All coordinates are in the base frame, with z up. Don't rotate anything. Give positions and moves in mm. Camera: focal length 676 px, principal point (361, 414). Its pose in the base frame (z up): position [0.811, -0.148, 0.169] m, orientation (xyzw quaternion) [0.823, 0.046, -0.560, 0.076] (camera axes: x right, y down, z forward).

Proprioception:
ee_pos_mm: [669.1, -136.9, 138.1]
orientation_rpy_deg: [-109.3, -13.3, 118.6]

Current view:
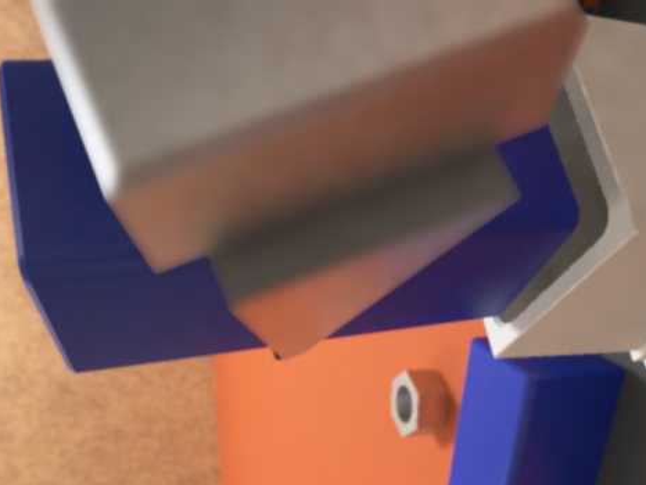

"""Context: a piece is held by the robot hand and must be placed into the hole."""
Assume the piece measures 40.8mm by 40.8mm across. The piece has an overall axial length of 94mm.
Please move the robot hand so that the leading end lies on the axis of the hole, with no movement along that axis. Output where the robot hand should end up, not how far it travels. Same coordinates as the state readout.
[668.7, -138.2, 138.1]

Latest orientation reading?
[-109.3, -13.3, 118.6]
